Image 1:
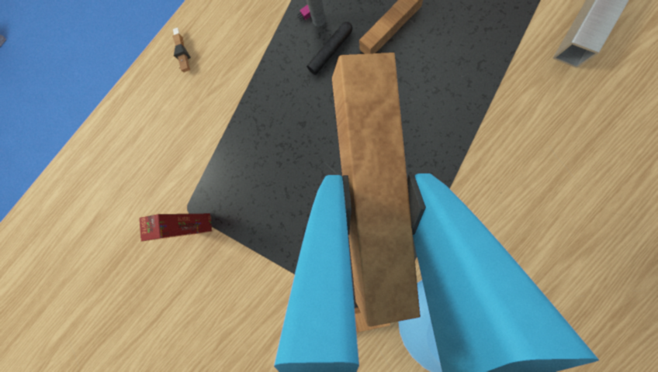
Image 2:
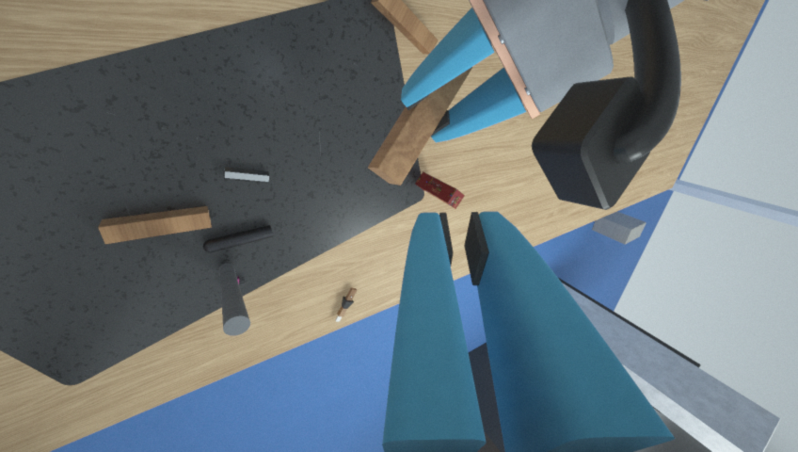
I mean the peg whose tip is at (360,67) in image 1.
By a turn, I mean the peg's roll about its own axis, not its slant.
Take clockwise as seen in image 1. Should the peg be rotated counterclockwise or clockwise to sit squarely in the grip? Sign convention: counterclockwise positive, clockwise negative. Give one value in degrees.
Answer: 7
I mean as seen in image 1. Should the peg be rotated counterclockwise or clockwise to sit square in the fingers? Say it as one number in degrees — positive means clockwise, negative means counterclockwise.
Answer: -7
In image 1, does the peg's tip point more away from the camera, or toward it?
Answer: Away
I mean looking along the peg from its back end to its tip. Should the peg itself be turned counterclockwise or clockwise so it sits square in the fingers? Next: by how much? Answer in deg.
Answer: Counterclockwise, 7°
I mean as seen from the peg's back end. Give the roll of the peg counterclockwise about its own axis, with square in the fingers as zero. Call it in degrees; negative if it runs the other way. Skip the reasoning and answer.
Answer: -7
